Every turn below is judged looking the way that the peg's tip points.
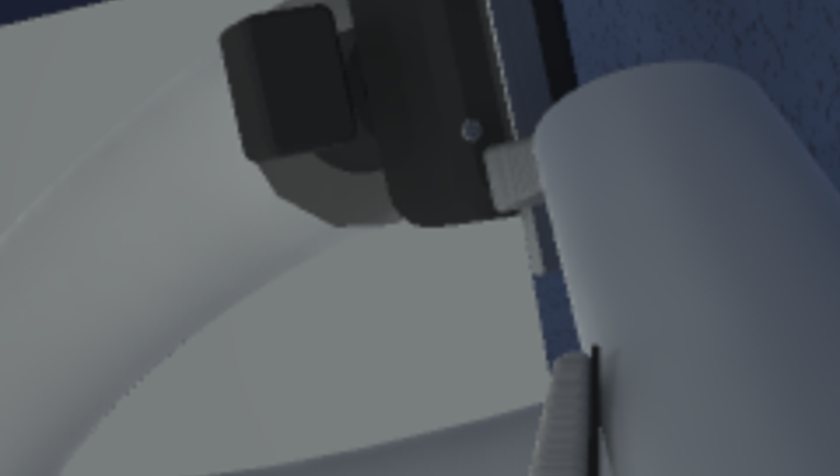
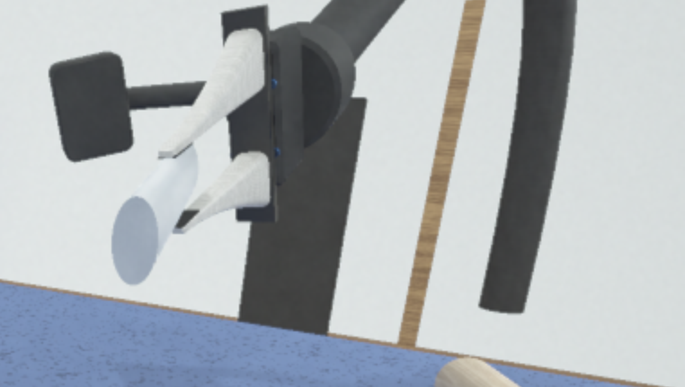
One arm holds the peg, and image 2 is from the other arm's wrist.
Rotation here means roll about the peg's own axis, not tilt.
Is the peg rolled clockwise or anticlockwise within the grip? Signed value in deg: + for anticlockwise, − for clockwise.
10
